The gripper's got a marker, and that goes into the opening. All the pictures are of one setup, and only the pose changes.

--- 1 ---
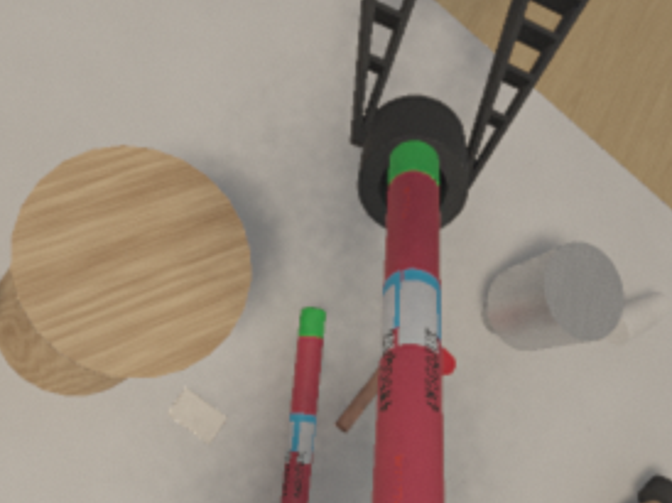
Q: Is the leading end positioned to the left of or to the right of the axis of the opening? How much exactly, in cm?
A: Right, 0.01 cm

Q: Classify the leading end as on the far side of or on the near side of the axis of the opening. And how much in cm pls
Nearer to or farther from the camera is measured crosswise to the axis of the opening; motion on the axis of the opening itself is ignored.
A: Near side, 1.48 cm

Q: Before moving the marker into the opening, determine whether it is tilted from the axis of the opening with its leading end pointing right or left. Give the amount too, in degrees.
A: 0°
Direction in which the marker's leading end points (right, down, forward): [0.03, -0.66, 0.75]

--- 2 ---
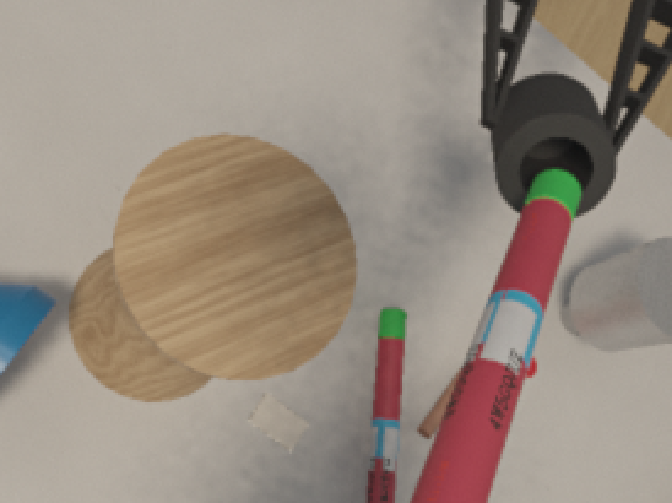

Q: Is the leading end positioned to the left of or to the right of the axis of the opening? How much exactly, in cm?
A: Left, 0.10 cm

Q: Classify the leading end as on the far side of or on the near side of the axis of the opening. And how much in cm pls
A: Far side, 0.32 cm

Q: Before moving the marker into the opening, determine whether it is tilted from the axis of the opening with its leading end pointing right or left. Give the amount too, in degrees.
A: Right, 17°
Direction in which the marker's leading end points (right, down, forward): [0.32, -0.60, 0.73]

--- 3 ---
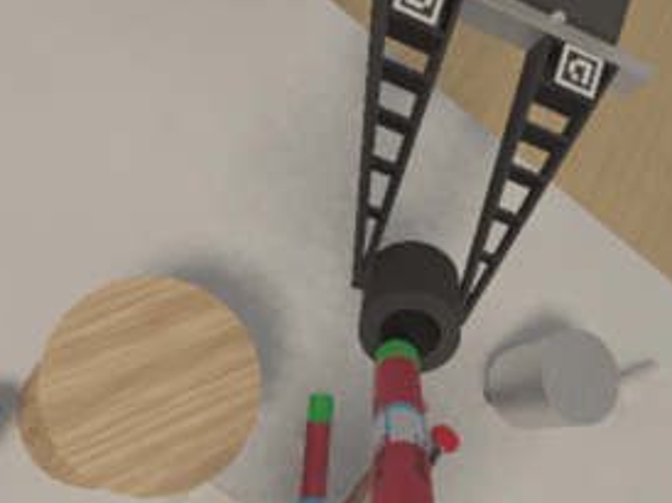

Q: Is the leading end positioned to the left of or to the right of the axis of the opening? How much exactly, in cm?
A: Left, 0.36 cm

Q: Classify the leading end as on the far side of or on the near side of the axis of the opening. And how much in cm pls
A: Far side, 0.04 cm

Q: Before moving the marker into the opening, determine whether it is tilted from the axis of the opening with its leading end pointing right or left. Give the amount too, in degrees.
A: Left, 2°
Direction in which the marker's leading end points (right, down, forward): [0.00, -0.24, 0.97]

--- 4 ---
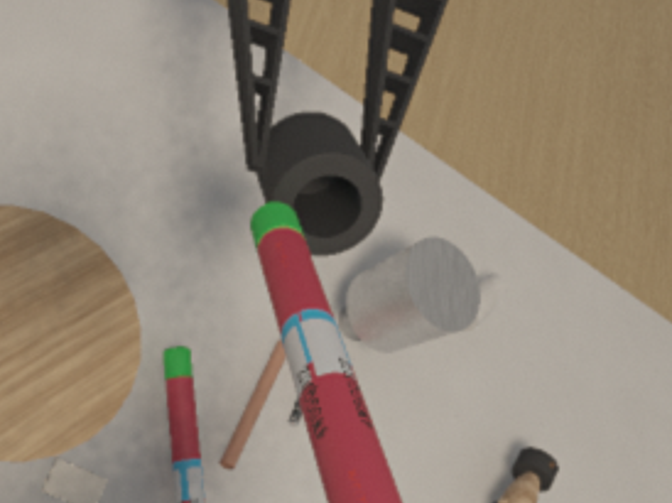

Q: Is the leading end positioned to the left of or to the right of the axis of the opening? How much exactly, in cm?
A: Left, 1.56 cm

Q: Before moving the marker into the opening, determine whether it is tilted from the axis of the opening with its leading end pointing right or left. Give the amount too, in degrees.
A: 0°
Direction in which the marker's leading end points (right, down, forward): [-0.25, -0.54, 0.80]

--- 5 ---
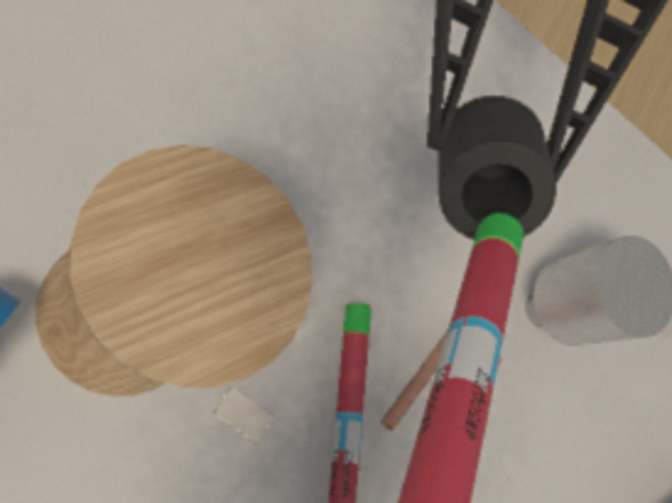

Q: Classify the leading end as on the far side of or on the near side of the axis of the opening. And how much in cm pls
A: Far side, 1.05 cm

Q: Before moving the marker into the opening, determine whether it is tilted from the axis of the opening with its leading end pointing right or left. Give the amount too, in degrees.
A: Right, 9°
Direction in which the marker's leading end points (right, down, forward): [0.22, -0.52, 0.83]

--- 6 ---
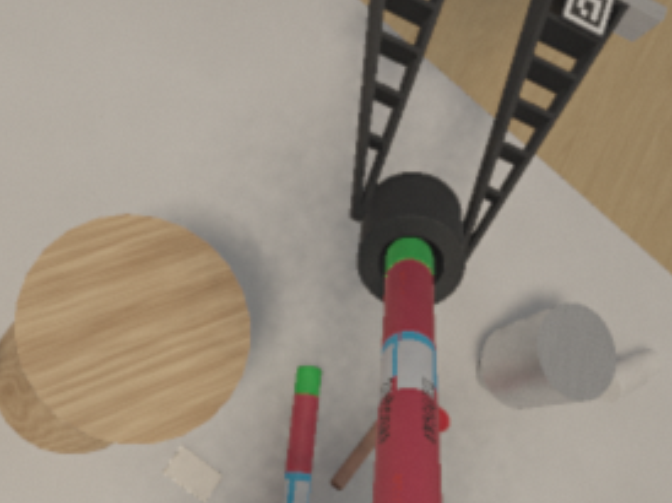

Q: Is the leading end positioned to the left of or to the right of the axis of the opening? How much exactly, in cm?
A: Left, 0.06 cm

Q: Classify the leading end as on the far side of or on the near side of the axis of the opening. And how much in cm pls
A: Near side, 0.56 cm

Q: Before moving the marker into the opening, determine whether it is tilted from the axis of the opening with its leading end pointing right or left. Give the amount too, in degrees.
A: 0°
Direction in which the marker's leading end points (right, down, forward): [0.03, -0.47, 0.88]
